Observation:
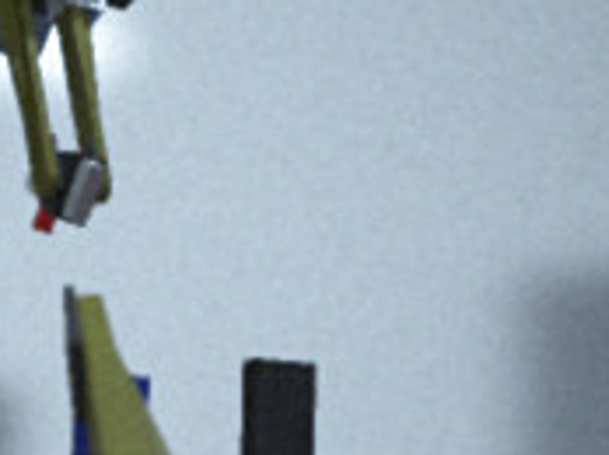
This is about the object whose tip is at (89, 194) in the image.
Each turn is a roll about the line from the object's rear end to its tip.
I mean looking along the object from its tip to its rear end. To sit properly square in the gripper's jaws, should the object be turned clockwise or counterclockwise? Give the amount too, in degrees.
10 degrees counterclockwise

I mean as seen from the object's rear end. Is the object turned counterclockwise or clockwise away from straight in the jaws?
Counterclockwise
